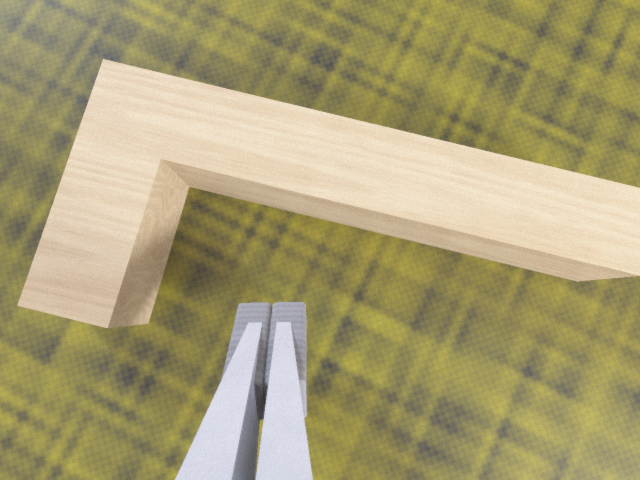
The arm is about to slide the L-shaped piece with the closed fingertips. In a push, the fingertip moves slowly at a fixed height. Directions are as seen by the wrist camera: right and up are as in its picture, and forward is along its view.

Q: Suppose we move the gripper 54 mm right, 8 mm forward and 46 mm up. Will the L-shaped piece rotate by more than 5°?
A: Yes

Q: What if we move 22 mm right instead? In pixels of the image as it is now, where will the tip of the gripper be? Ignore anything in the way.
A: [357, 319]

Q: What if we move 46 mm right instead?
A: [448, 319]

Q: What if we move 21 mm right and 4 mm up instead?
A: [352, 302]

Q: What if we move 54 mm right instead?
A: [478, 319]

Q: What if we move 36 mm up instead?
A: [273, 182]
